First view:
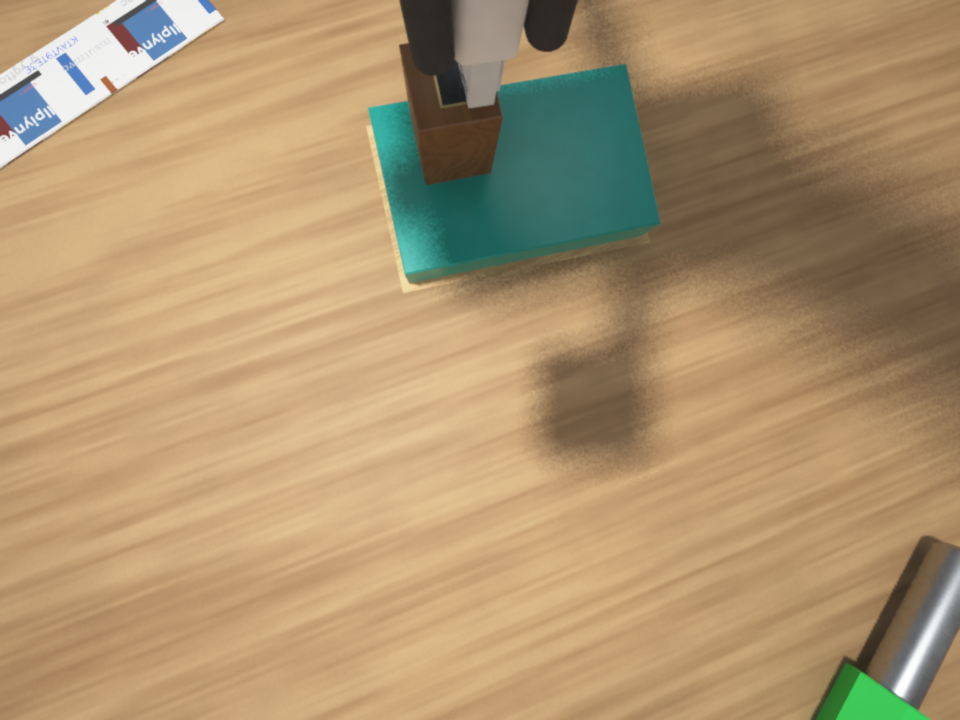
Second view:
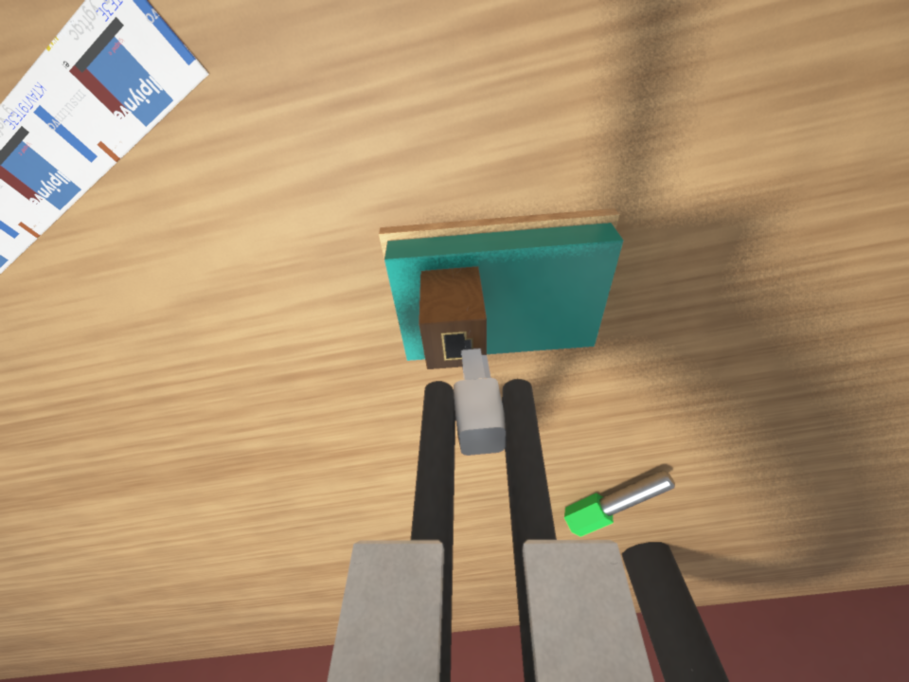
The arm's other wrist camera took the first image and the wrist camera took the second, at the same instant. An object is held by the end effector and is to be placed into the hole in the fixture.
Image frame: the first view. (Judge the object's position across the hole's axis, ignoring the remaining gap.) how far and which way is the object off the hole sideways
6.5 mm right

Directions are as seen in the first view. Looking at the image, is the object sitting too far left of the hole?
No

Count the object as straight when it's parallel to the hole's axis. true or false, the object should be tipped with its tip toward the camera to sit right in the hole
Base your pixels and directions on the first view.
false

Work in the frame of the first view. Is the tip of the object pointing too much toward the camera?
Yes

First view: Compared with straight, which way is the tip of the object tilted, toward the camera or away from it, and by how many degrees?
Toward the camera, 4°

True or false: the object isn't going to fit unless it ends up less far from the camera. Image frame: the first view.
False

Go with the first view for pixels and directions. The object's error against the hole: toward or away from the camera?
Toward

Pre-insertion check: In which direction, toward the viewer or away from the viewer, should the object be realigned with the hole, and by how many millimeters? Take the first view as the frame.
Away from the viewer, 3.1 mm
